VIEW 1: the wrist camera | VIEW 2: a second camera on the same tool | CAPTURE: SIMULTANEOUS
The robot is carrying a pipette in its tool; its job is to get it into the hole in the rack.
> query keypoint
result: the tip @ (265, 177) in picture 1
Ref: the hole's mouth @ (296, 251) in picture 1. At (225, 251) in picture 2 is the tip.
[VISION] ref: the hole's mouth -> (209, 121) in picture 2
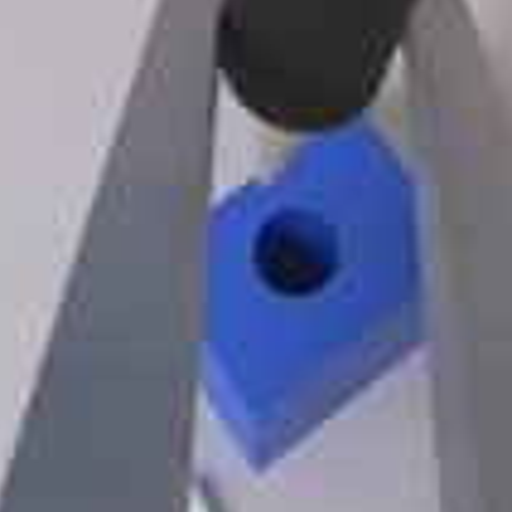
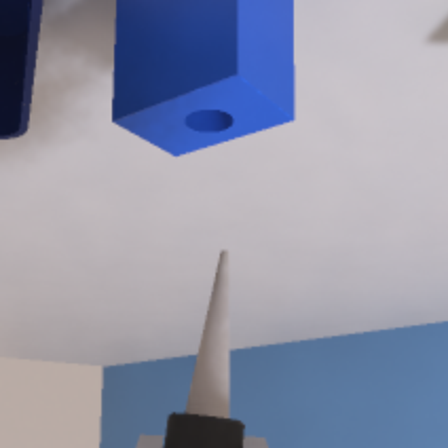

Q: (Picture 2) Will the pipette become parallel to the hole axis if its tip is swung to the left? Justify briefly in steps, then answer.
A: Tip at (225, 251)
30 mm back along its center line: (212, 363)
If it were straight, that would be at (224, 364)
The difference has a component of 11.9 px to the left
At about 3.91 px/mm, that's 11.9 / 3.91 = 3.0 mm
Its back end leans asin(3.0 / 30) = 6° that way, so its tip points to the right
Final answer: Yes
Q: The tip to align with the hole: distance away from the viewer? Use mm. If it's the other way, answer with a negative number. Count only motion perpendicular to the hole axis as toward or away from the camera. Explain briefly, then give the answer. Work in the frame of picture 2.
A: Picture 2: tip at (225, 251), hole at (209, 121)
Picture 1: tip at (265, 177), hole at (296, 251)
Let g be the gap along the axis, d the offset away from picture 2's camera, and s the offset to the right in picture 2
s ≈ 4.6 mm
In picture 2 it looks 33.0 mm out along the axis: 0.89 g + 0.45 d - 0.01 s = 33.0
In picture 1 it looks 9.3 mm out along the axis: 0.28 g + 0.96 d - 0.06 s = 9.3
Solving: g = 37.6 mm, d = -1.0 mm
Final answer: +1.0
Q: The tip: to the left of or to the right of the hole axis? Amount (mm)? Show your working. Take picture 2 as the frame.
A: Tip at (225, 251), hole at (209, 121)
Gap along the axis ≈ 37.5 mm
Pushed straight in, it lands at (225, 119)
Its miss has a component of 16.6 px to the right
Scale that way ≈ 3.63 px/mm
Offset = 16.6 / 3.63 = 4.6 mm
Final answer: Right, 4.6 mm
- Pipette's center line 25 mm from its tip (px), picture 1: (284, 111)
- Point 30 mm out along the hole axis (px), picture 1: (298, 188)
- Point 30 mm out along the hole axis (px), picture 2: (208, 225)
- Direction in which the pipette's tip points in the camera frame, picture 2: [0.12, -0.98, 0.19]
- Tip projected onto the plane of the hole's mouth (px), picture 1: (267, 258)
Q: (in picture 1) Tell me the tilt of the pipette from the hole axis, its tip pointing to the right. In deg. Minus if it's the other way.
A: -6
